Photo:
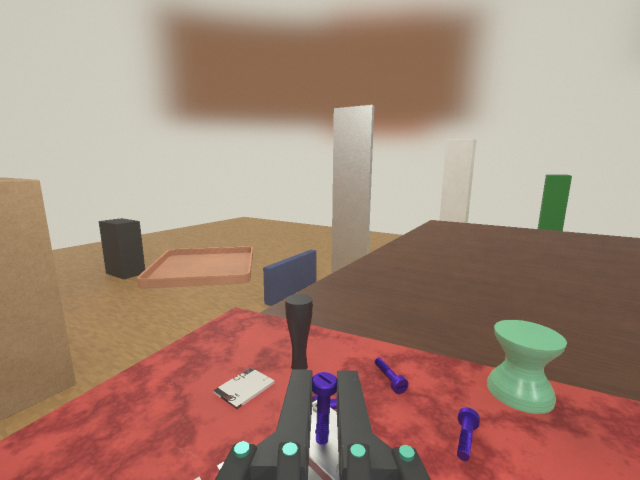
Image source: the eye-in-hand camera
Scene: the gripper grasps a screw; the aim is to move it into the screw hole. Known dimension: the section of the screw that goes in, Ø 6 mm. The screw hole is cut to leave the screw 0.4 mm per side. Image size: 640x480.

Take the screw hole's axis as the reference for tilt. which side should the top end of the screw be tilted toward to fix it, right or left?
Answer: left
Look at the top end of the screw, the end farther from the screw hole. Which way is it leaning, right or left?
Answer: Right
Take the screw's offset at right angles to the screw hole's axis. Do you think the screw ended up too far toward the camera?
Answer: Yes
